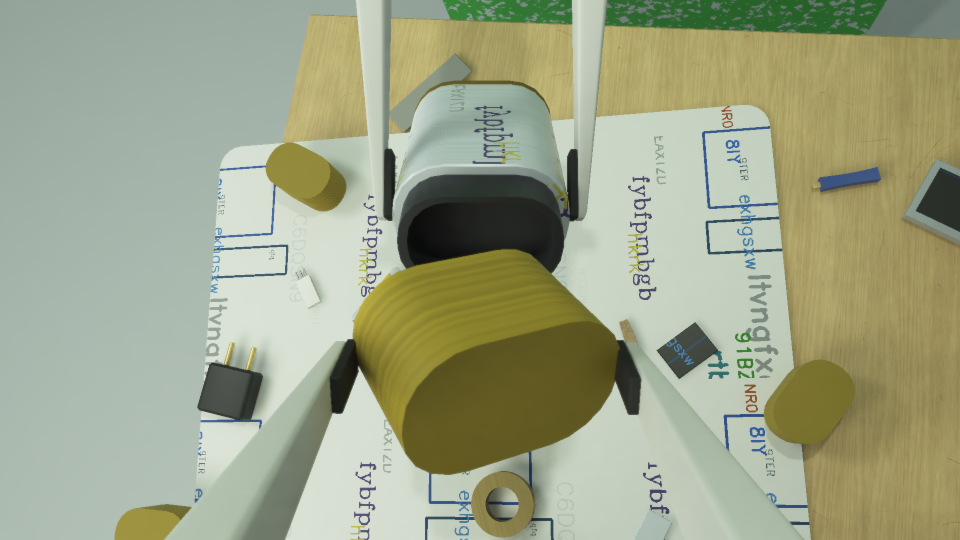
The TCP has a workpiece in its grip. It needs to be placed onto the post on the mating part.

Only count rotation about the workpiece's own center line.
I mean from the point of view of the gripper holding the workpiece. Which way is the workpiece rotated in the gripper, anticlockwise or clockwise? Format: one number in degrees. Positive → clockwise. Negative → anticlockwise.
4
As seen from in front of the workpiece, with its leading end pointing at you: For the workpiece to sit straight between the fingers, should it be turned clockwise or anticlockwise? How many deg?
Clockwise, 4°
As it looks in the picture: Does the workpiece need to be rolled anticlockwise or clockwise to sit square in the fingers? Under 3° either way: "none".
Anticlockwise
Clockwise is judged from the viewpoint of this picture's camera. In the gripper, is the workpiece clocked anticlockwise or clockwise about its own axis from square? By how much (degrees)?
Clockwise, 4°
